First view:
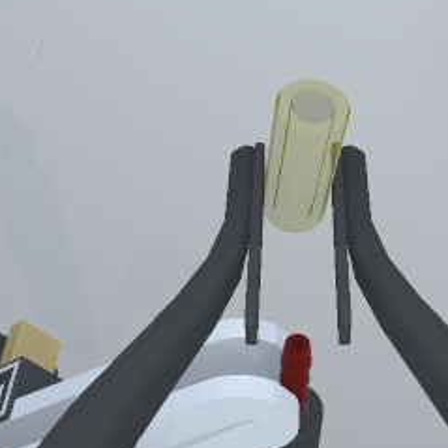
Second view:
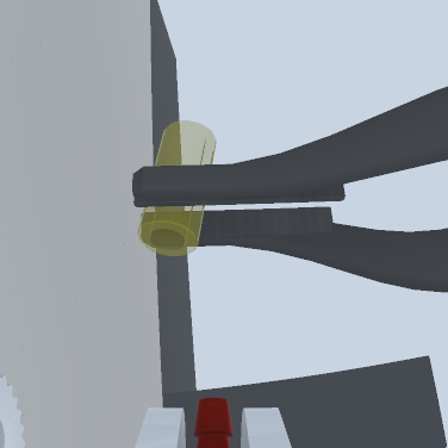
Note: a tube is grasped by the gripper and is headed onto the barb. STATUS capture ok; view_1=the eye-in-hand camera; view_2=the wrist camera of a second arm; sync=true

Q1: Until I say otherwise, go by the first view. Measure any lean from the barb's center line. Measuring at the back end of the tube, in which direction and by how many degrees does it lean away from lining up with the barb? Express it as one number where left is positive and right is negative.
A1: -4°
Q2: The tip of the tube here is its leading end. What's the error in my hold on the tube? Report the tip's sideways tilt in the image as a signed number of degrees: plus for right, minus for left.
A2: -4°
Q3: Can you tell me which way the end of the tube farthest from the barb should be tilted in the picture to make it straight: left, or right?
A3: Left
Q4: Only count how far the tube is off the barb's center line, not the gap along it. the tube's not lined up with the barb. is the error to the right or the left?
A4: to the left
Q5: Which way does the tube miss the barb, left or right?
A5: left
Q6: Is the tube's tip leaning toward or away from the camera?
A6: It's leaning away from the camera.
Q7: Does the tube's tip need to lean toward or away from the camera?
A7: It needs to lean toward the camera.
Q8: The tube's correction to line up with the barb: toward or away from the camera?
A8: Toward
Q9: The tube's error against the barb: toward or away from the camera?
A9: Away
